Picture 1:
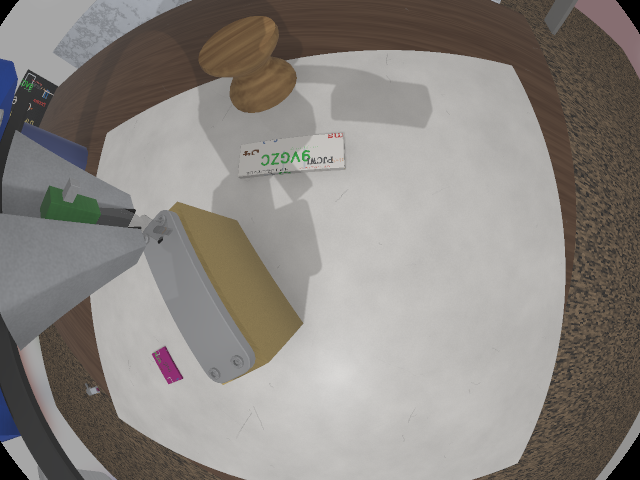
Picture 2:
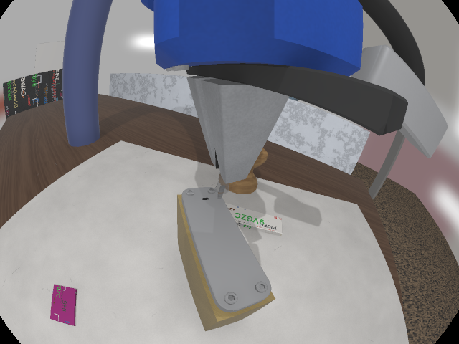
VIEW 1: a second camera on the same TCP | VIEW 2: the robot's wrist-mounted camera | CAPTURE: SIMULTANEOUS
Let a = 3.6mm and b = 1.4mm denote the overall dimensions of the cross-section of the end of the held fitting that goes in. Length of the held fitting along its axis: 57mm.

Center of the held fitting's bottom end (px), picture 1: x=170, y=231
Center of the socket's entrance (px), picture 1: x=160, y=240
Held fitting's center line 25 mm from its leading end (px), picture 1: x=126, y=223
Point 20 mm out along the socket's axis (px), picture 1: x=125, y=236
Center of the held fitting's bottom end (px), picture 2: x=219, y=197
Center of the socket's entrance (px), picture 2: x=205, y=198
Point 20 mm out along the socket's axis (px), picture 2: x=209, y=171
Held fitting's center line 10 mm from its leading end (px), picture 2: x=223, y=185
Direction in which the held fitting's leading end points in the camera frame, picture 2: [-0.27, 0.83, 0.48]
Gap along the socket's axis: 1.2 mm
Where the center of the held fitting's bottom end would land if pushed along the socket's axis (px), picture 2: x=218, y=199
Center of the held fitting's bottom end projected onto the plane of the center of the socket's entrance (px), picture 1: x=172, y=232
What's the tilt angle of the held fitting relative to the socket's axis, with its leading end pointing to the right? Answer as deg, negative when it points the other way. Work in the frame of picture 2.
-5
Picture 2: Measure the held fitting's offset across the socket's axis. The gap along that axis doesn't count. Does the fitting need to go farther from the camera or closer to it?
Closer to the camera, by 1.9 mm.
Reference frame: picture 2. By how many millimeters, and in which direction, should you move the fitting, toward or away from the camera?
1.9 mm toward the camera
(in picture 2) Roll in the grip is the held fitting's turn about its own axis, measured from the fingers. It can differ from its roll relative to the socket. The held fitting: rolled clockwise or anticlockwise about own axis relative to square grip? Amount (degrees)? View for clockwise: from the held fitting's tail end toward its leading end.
Can't tell exactly from this view: somewhere between 23° clockwise and 17° anticlockwise. A closer look or another angle would help.
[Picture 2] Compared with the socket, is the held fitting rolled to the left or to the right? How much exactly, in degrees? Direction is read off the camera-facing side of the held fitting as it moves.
Hard to tell from this view: somewhere between 16° left and 24° right. A closer look or another angle would help.
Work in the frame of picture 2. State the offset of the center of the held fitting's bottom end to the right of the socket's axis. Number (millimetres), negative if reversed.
8.2
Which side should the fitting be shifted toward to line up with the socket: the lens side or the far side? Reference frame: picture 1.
the far side
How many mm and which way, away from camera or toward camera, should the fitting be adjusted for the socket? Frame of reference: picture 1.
7.4 mm away from the camera.
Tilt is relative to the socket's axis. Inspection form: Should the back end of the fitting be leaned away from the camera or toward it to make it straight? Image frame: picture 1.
The back end should be leaned 4° away from the camera.
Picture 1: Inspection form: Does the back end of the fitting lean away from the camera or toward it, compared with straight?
The back end leans 4° toward the camera.
